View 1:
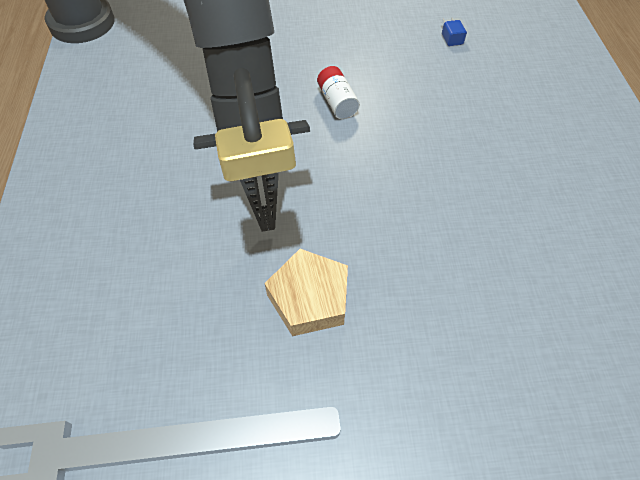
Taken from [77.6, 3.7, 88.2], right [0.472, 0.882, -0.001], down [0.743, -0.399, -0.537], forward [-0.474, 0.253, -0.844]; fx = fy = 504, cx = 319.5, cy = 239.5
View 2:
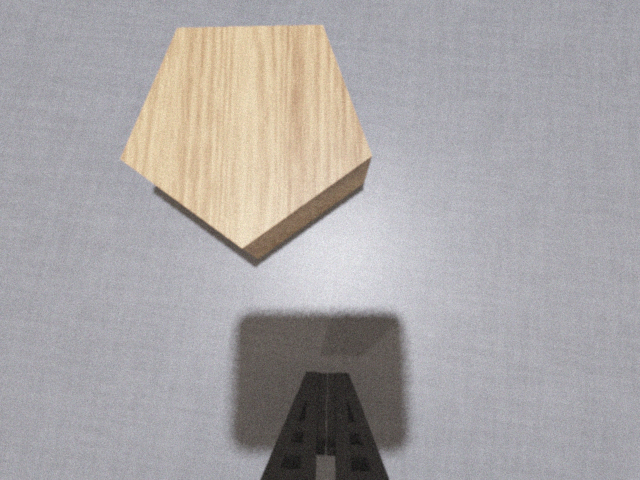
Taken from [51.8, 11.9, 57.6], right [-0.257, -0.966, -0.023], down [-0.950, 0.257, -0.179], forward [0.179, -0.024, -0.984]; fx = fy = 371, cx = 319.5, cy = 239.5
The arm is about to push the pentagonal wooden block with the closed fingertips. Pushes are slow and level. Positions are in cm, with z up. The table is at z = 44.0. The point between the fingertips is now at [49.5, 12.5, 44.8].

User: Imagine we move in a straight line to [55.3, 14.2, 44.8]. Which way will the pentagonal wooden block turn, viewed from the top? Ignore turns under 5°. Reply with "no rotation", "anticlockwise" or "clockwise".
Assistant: clockwise

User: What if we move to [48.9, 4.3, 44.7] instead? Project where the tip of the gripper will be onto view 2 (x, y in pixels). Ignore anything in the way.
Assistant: [571, 333]

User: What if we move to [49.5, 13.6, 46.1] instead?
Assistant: [293, 397]
